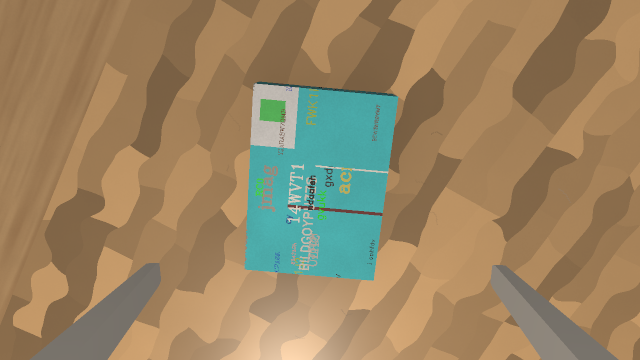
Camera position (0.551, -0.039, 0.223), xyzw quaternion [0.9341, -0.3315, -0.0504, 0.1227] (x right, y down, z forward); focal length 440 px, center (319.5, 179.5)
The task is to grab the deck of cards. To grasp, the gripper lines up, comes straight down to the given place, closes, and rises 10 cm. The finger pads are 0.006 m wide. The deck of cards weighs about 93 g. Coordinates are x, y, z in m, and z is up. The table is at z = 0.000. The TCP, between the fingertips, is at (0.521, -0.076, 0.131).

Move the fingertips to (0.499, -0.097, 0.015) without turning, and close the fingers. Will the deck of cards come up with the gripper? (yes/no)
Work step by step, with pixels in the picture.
Open fingertips: (242, 219) and (393, 220)
Their height above the table: 0.015 m
Way in: clear.
The fingers overlap it by 0.004 m from their tips.
Width at the pads: 0.066 m
Once gripped, the pads press on it about 5° from head-on.
Weight: about 93 g
Center of mass: (317, 182), 0.018 m horizontally from the middle of where it's gripped
The pads can hold that.
Answer: yes
